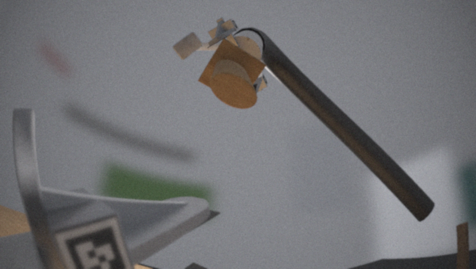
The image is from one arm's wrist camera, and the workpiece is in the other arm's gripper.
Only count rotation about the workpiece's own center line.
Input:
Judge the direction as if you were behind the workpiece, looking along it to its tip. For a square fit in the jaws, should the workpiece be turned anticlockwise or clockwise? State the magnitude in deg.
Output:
anticlockwise, 28 degrees
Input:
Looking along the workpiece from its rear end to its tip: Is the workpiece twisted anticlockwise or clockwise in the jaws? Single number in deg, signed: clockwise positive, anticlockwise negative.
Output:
+28
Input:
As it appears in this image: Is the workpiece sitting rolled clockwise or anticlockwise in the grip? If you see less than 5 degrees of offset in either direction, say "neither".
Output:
anticlockwise
